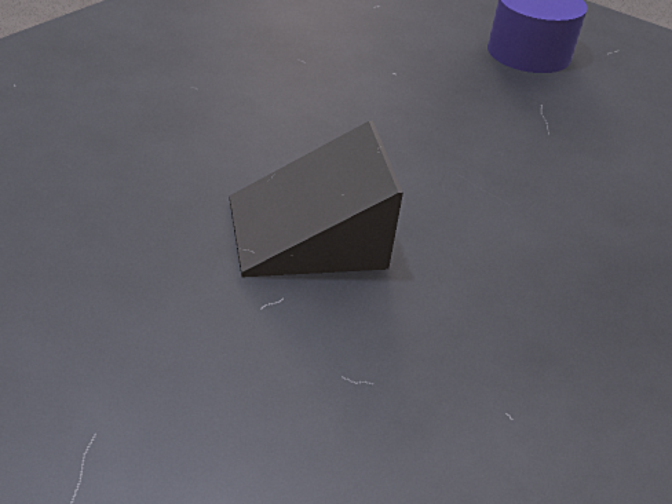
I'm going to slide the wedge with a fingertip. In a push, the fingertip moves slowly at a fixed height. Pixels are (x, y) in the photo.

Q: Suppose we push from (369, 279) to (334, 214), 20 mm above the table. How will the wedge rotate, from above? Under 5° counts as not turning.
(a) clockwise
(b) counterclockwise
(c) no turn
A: c
